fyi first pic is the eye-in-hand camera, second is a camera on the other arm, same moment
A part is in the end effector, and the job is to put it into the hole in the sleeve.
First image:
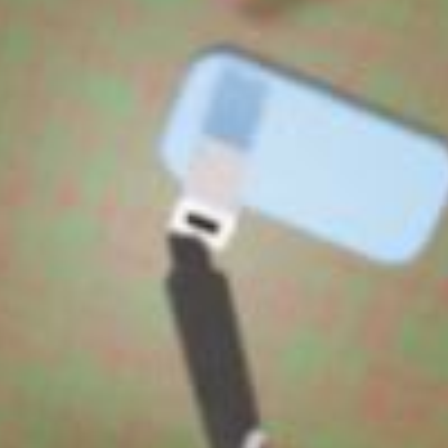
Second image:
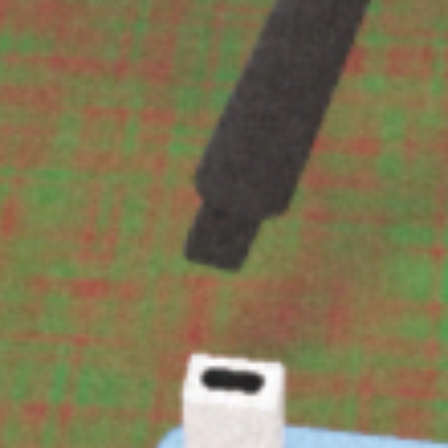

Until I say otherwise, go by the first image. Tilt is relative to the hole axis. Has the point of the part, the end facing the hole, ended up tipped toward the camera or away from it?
Toward the camera
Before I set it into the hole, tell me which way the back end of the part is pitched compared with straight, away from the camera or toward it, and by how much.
Away from the camera by 5°
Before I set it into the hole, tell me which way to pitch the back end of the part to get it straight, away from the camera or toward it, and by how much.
Toward the camera by 5°
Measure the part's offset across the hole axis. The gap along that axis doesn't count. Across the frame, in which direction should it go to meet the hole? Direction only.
right
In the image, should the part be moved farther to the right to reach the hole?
Yes
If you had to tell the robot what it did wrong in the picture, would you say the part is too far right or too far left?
I'd say it's too far left.
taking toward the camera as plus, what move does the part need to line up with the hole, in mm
-4.0 mm
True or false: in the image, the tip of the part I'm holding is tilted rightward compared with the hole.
False
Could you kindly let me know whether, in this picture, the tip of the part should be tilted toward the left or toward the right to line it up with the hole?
The tip should be tilted toward the right.
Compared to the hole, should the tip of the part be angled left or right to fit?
Right.
